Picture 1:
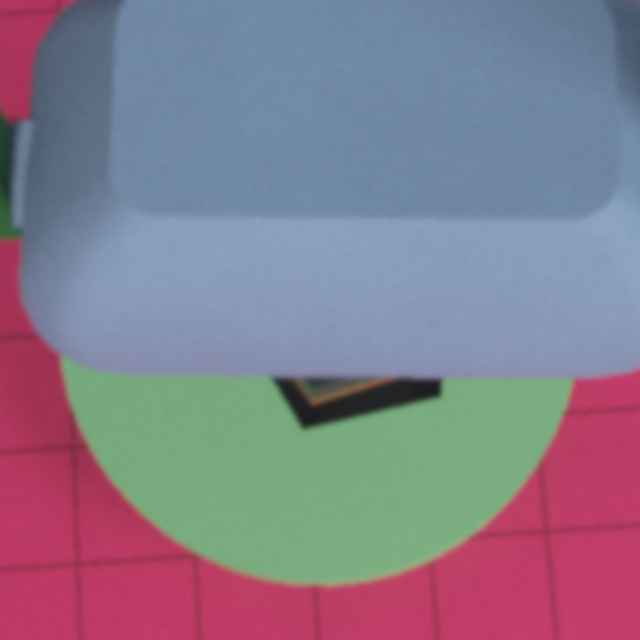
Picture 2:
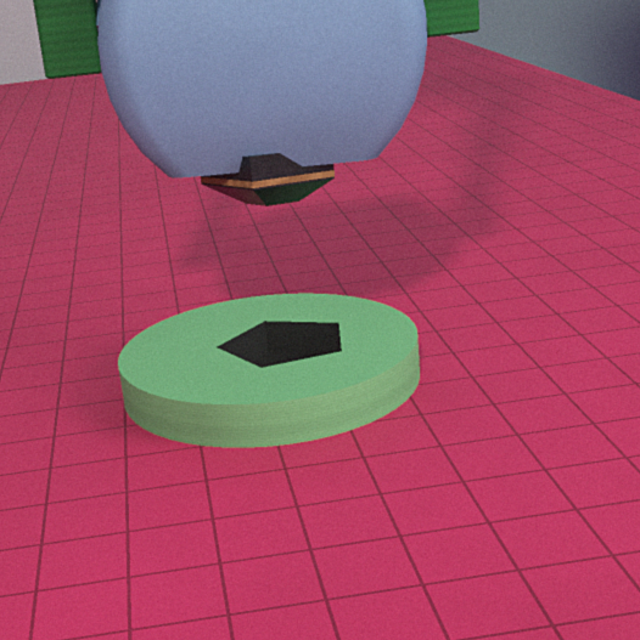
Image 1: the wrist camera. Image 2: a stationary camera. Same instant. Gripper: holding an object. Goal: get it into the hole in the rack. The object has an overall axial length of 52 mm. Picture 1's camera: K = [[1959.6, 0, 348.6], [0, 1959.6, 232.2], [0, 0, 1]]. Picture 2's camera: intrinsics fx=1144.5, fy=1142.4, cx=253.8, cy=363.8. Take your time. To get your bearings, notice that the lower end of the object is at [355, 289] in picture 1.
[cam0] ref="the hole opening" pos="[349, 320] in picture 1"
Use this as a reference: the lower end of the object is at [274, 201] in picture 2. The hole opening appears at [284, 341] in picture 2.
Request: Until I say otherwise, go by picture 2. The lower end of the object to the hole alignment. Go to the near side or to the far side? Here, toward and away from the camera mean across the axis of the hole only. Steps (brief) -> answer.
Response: Lower end at [274, 201], hole at [284, 341]
Gap along the axis ≈ 29.9 mm
Pushed straight in, it lands at [289, 345]
Its miss has a component of 5.0 px to the near side
Scale that way ≈ 1.76 px/mm
Offset = 5.0 / 1.76 = 2.8 mm
Answer: Far side

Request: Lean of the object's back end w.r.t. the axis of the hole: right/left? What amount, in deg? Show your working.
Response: Lower end at [274, 201]
30 mm back along its center line: [261, 38]
If it were straight, that would be at [258, 40]
The difference has a component of 2.6 px right
At about 5.48 px/mm, that's 2.6 / 5.48 = 0.5 mm
Its back end leans asin(0.5 / 30) = 1° that way, so its lower end points left
Answer: 1° right

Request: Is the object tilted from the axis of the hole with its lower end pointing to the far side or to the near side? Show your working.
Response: If it were straight, the object would be seen about 76° from end-on
It's seen about 81° from end-on
Its back end leans 81 - 76 = 5° to the far side, so its lower end points to the near side
Answer: Near side

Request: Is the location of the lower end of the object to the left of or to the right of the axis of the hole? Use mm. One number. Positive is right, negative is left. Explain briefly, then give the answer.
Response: Lower end at [274, 201], hole at [284, 341]
Gap along the axis ≈ 29.9 mm
Pushed straight in, it lands at [289, 345]
Its miss has a component of 4.3 px right
Scale that way ≈ 4.95 px/mm
Offset = 4.3 / 4.95 = 0.9 mm
Answer: 0.9

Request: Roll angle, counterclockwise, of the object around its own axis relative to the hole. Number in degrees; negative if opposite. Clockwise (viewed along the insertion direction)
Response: 4

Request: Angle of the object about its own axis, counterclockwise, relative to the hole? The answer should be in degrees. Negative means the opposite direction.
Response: 4
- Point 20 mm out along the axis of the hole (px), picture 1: [348, 283]
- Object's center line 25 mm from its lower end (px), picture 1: [359, 210]
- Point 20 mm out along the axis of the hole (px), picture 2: [274, 246]
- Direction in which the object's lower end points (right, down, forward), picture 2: [0.09, 0.95, 0.30]
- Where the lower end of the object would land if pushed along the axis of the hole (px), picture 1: [356, 344]

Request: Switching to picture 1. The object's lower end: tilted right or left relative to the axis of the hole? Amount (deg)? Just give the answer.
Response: 1° left
